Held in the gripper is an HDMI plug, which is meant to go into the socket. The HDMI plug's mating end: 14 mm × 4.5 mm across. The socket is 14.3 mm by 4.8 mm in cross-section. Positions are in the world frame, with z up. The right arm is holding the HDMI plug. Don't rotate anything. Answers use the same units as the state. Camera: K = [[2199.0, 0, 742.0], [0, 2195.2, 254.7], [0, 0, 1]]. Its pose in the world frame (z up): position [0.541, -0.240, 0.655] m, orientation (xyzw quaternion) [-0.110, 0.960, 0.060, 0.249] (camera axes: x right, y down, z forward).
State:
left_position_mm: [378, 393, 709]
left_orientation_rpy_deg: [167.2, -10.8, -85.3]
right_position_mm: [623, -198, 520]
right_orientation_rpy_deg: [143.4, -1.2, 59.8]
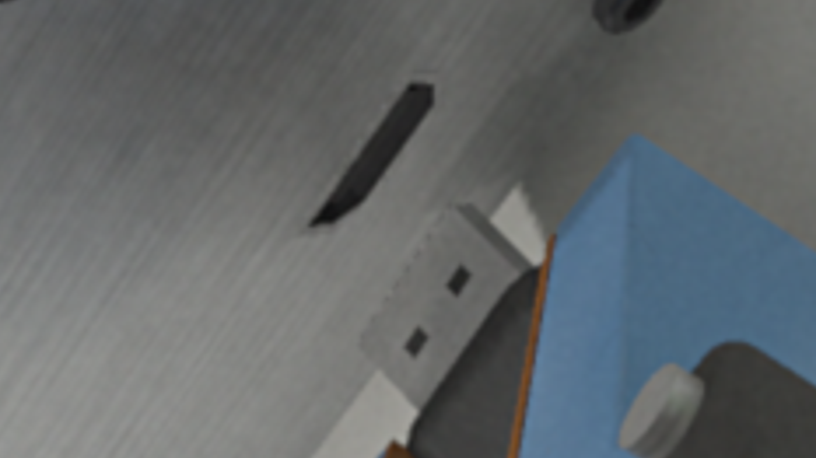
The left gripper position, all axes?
[378, 393, 709]

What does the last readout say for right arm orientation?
[143.4, -1.2, 59.8]
